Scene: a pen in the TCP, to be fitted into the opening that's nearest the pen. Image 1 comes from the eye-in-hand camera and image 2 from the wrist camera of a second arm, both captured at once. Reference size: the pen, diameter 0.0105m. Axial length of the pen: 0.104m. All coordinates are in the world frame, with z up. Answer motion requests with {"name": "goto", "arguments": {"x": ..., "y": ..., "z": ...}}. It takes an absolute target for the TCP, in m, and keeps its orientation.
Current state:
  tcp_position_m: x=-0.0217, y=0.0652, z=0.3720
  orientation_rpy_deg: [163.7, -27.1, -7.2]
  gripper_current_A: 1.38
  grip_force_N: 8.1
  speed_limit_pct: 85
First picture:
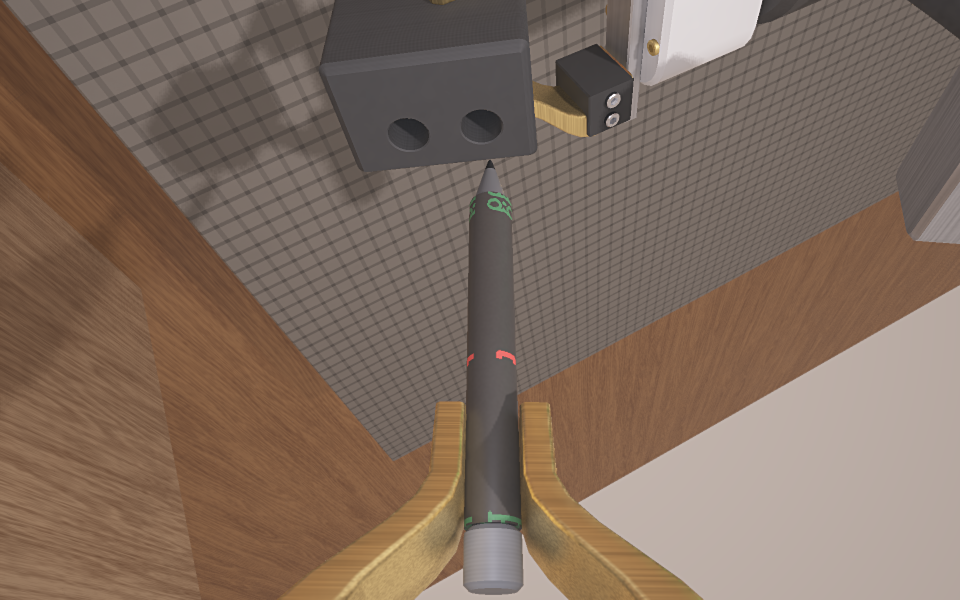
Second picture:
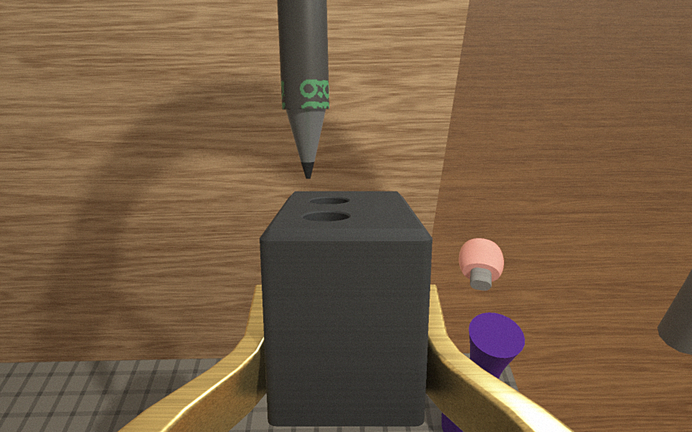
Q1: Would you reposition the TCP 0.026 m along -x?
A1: {"name": "goto", "arguments": {"x": -0.0477, "y": 0.0652, "z": 0.3720}}
